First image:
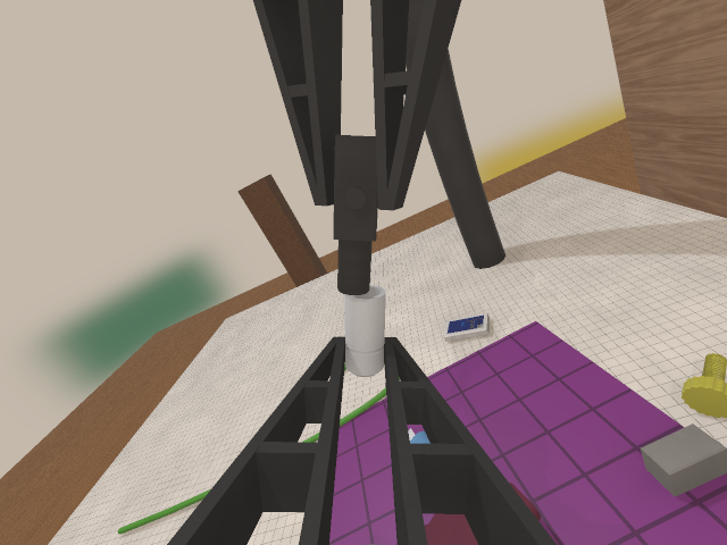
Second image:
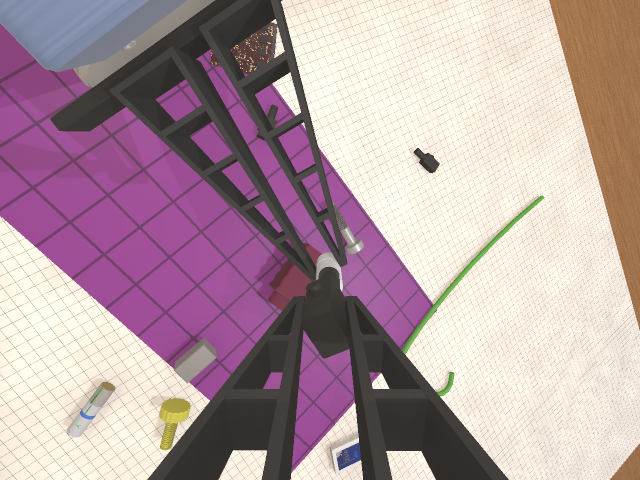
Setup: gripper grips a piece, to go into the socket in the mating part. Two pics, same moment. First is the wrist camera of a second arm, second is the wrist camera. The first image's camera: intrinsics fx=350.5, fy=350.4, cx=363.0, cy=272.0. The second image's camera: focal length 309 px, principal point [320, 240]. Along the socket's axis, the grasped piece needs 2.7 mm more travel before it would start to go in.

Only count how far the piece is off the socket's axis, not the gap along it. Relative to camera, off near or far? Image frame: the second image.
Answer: Near
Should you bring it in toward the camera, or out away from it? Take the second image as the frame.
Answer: Out away from it
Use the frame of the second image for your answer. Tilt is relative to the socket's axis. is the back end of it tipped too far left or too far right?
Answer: left
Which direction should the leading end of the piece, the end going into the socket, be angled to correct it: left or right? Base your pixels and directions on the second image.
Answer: left
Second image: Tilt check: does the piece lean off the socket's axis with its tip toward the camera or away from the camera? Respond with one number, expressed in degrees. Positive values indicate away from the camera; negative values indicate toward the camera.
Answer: 0
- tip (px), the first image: [353, 289]
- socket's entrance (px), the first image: [365, 291]
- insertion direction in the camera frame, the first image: [-0.01, 0.96, 0.29]
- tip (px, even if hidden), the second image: [329, 275]
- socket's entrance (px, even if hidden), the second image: [329, 286]
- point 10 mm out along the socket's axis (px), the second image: [329, 299]
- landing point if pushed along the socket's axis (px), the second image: [329, 272]
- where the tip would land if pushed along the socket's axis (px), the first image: [353, 299]
